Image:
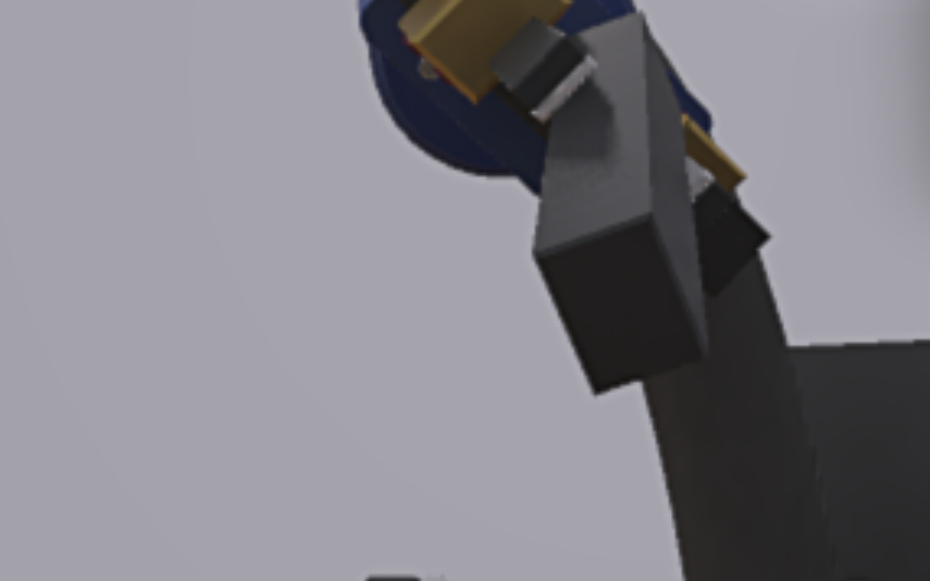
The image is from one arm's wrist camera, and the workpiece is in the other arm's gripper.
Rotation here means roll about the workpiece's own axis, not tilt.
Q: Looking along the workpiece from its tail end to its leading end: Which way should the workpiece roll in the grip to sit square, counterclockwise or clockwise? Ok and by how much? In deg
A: Clockwise, 23 degrees
